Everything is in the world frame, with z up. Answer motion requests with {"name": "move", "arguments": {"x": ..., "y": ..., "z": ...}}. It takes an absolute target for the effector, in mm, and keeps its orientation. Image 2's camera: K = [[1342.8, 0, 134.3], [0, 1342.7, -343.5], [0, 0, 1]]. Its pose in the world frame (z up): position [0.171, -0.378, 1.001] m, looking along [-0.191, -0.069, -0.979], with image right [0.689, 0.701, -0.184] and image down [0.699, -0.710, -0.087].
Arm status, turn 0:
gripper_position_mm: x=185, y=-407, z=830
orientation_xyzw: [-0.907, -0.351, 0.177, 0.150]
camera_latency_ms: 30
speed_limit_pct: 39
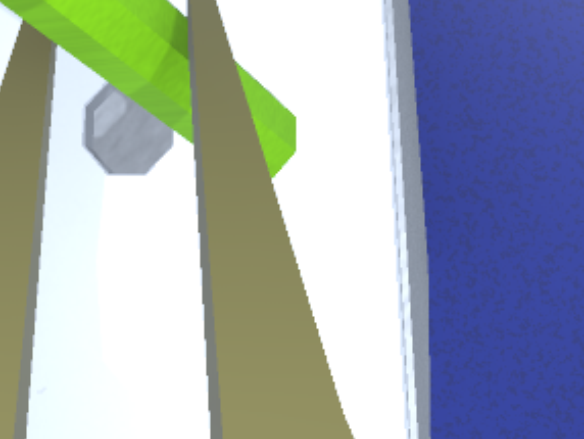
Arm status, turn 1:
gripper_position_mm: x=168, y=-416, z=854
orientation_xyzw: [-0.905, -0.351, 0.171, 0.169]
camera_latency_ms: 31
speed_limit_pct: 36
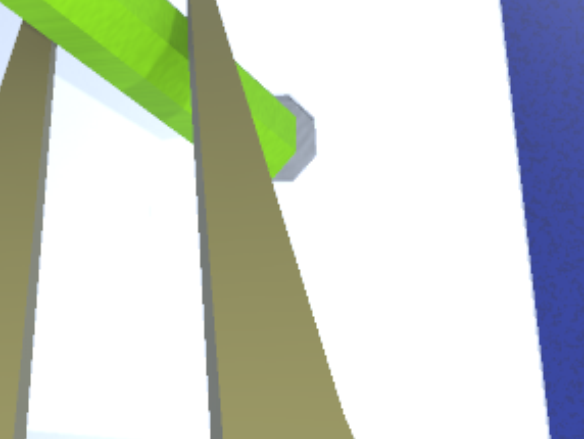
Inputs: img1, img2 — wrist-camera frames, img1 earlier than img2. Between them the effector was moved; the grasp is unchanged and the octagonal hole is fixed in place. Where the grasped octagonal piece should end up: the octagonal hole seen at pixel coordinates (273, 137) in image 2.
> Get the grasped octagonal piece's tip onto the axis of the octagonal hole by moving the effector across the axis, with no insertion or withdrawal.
{"name": "move", "arguments": {"x": 165, "y": -414, "z": 852}}
